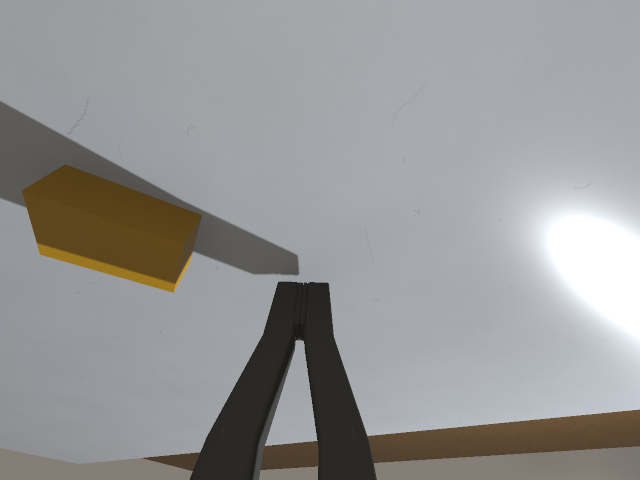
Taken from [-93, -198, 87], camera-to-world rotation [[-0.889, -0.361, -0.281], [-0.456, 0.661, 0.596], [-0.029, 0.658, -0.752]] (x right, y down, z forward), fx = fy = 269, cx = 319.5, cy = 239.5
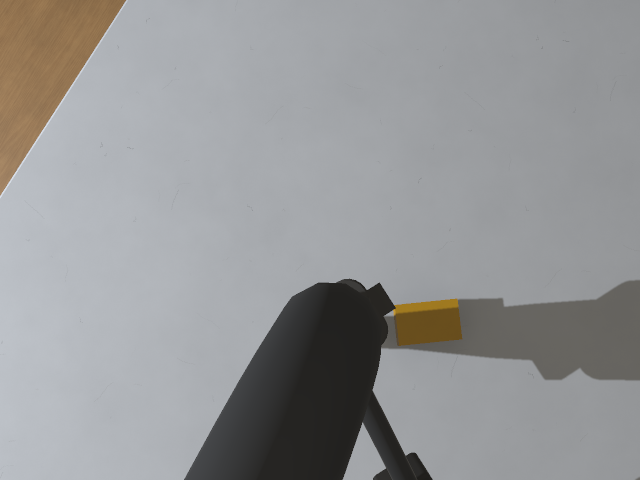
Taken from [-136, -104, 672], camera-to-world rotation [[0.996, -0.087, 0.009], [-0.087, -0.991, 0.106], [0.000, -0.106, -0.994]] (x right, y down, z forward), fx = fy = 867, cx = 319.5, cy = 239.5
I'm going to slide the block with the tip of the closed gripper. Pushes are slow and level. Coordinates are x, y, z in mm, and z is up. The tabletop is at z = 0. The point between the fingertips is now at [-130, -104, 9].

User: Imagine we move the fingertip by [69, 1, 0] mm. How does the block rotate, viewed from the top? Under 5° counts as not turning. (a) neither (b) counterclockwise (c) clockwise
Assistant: a

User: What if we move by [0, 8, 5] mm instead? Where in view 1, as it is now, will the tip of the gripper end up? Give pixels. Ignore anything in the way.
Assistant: [295, 311]

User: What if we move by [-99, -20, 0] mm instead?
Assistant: [491, 329]
